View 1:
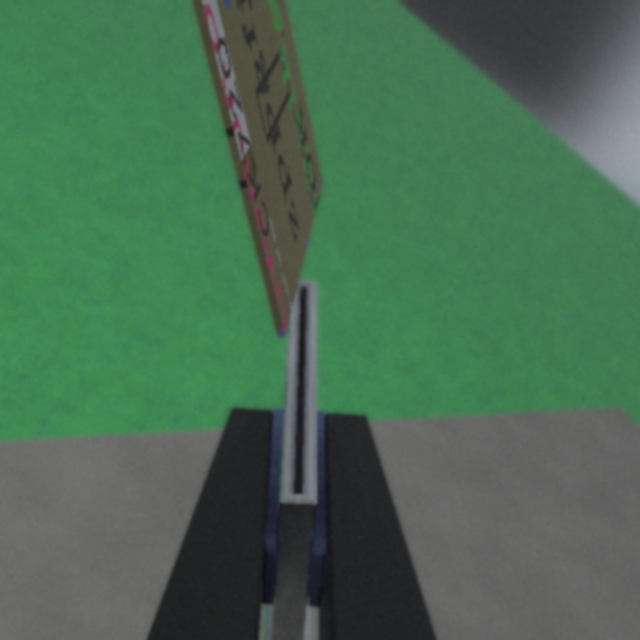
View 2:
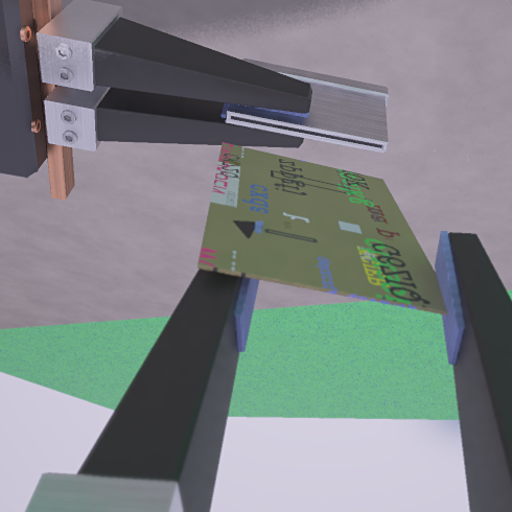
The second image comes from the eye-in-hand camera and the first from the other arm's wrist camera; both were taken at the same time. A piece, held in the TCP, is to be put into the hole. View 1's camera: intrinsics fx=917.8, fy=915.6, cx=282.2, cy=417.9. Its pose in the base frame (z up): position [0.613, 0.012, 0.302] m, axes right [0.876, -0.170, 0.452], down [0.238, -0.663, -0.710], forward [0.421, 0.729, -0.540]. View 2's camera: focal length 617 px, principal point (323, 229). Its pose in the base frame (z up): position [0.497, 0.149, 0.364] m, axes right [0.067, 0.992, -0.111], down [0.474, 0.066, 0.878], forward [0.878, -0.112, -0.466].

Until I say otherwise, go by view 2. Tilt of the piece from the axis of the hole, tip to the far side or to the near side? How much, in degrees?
15.4° to the far side

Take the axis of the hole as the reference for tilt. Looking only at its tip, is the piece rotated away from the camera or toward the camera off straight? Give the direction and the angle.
Away from the camera, 15.4°

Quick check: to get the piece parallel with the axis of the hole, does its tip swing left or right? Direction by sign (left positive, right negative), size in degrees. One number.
-6.1

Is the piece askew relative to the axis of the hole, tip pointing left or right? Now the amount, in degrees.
6.1° left

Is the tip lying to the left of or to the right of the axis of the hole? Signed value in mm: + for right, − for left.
0

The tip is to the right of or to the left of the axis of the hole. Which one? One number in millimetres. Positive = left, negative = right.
0

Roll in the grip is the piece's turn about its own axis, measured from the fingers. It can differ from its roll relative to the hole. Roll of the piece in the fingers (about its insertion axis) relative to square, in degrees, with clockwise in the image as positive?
12.8°

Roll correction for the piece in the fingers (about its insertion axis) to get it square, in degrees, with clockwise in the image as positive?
-12.8°

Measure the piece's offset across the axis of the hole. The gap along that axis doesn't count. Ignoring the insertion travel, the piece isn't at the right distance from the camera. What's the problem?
It's too close to the camera.

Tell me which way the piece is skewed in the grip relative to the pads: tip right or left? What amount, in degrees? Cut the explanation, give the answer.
8.0° left

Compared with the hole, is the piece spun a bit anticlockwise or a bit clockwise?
clockwise

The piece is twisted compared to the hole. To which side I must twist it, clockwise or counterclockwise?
Counterclockwise
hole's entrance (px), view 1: (301, 371)
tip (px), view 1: (305, 247)
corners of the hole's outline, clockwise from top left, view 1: (300, 287), (307, 287), (303, 486), (293, 485)
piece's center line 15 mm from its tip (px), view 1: (280, 140)
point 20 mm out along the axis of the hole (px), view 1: (310, 251)
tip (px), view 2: (304, 162)
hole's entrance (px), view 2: (307, 133)
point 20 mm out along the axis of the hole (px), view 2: (302, 163)
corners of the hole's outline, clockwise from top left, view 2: (233, 117), (379, 145), (378, 148), (233, 120)
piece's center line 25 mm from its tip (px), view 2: (310, 188)
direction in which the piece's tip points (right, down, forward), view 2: [-0.10, -0.40, 0.91]
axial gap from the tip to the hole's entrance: 20 mm
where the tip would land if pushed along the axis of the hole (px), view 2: (308, 131)
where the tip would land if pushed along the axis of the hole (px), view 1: (296, 370)

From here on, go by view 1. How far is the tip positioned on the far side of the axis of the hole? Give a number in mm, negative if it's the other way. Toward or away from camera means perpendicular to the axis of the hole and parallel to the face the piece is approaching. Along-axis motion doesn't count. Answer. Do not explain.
0
